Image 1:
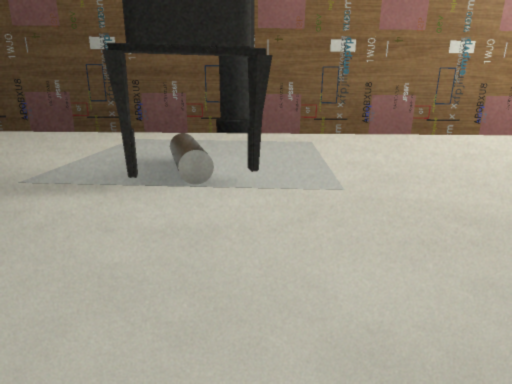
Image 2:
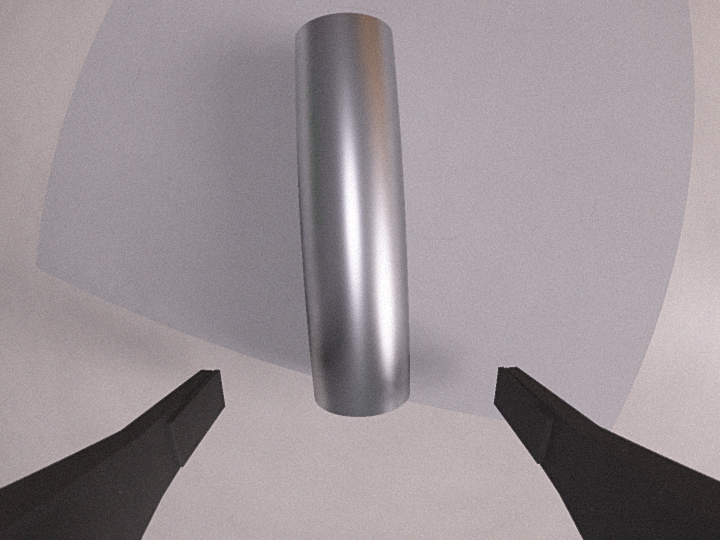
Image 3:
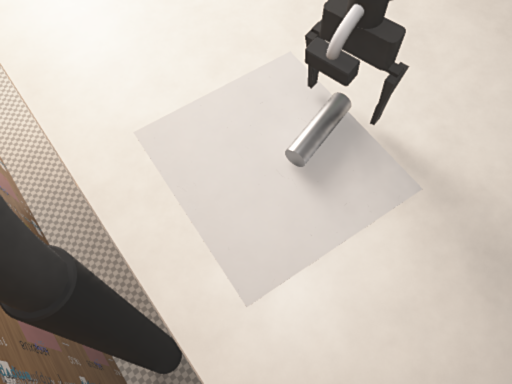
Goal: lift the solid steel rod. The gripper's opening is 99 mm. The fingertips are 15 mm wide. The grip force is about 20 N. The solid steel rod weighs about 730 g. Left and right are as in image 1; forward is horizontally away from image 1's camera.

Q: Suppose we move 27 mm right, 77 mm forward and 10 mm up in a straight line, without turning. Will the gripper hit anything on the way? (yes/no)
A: yes
